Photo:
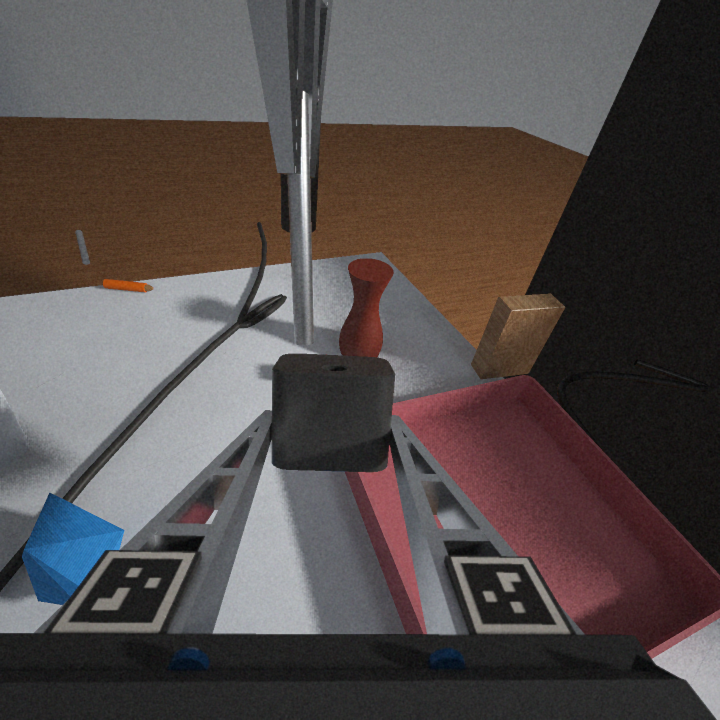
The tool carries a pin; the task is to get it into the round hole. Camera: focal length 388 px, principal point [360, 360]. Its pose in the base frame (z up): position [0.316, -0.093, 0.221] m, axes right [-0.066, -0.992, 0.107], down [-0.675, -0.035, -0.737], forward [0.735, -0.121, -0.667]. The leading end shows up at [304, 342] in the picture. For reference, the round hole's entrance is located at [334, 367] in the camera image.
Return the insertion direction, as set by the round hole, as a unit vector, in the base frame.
[-0.48, 0.00, -0.88]
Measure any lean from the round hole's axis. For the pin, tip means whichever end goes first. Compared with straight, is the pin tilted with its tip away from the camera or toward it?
It's tilted with its tip away from the camera.
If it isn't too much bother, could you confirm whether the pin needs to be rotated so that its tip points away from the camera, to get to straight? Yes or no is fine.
No
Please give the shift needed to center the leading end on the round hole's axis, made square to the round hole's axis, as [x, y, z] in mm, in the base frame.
[0.2, -10.6, -0.1]
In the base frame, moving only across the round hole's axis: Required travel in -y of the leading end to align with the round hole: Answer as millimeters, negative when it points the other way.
11
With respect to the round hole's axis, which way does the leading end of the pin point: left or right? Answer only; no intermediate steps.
Right
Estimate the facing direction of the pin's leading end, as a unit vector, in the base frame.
[-0.36, -0.06, -0.93]
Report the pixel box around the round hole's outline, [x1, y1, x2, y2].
[322, 364, 346, 370]
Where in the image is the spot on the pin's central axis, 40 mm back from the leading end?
[300, 214]
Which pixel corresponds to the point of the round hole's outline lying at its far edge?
[334, 364]
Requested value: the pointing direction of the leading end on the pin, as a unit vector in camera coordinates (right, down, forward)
[-0.02, 0.93, 0.36]
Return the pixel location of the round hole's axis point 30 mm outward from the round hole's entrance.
[339, 278]
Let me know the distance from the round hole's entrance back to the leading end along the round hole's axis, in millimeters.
8 mm
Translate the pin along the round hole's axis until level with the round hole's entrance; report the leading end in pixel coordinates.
[303, 366]
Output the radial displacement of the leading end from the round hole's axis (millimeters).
11 mm
